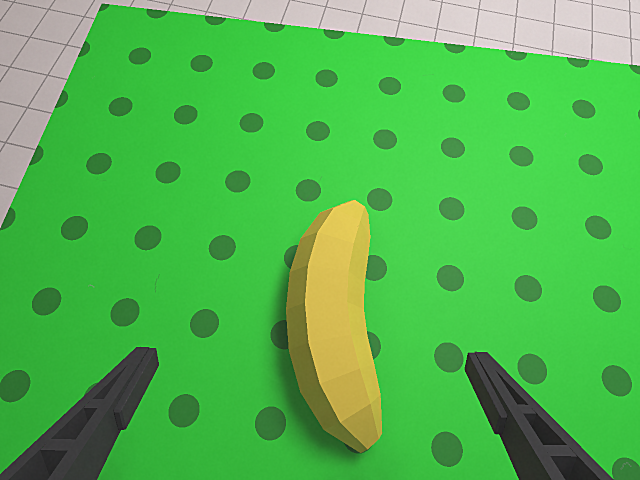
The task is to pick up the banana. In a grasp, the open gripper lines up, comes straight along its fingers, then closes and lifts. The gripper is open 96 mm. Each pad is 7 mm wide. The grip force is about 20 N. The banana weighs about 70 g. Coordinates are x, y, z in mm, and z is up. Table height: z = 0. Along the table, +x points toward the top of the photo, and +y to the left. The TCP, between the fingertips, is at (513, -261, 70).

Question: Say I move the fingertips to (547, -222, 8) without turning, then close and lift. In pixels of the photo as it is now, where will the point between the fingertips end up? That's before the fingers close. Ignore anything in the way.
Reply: (233, 296)

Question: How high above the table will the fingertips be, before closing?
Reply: 8 mm

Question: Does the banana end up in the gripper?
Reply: No.

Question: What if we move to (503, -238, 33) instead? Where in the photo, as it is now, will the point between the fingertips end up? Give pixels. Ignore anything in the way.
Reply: (254, 392)

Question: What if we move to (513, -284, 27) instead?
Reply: (369, 367)
